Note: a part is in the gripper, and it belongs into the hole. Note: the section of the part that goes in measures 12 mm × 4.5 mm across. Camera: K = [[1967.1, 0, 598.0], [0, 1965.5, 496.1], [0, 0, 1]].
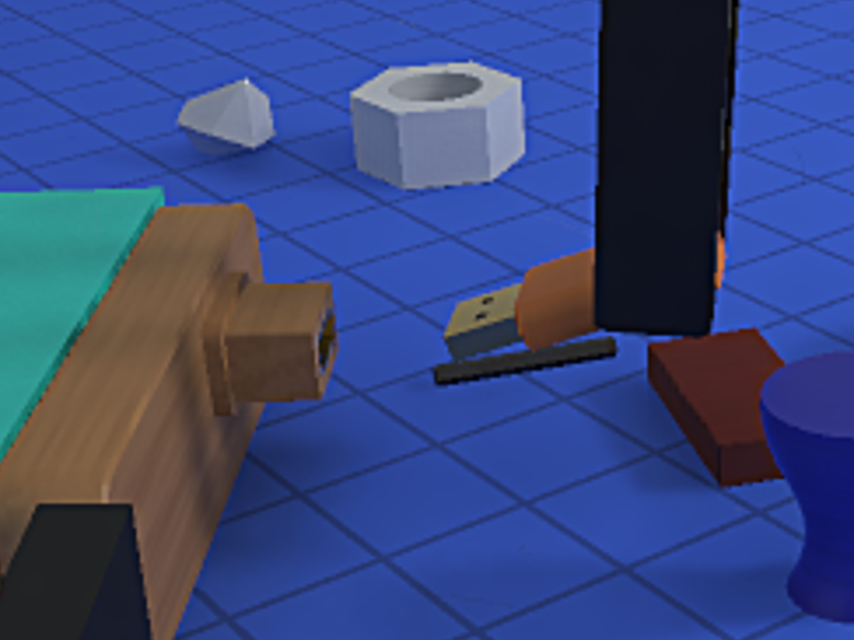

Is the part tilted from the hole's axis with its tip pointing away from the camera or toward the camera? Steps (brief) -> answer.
If it were straight, the part would be seen about 83° from end-on
It's seen about 71° from end-on
Its tail end leans 83 - 71 = 12° toward the camera, so its tip points away from the camera
So: away

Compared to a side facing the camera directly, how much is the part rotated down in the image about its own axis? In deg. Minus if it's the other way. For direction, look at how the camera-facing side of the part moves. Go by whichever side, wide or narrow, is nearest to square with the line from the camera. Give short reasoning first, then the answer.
Across its tip, its midline runs from (449, 319) to (461, 345)
Square to the camera, that would run from (450, 318) to (459, 347)
So it's rolled about 21° down in the image
So: +21

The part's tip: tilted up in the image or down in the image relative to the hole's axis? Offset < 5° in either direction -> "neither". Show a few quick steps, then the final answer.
Tip at (455, 332)
20 mm back along its center line: (579, 293)
If it were straight, that would be at (589, 328)
The difference has a component of 34.7 px up in the image
At about 6.83 px/mm, that's 34.7 / 6.83 = 5.1 mm
Its tail end leans asin(5.1 / 20) = 15° that way, so its tip points down in the image
So: down
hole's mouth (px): (325, 340)
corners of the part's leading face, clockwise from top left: (456, 302), (468, 328), (453, 363), (441, 336)
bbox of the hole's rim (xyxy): [317, 307, 333, 373]
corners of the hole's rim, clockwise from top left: (330, 307), (333, 337), (321, 373), (317, 342)
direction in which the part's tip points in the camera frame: [-0.93, 0.26, 0.28]

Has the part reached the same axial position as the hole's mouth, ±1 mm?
no
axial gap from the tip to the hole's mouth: 20.0 mm
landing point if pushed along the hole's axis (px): (322, 336)
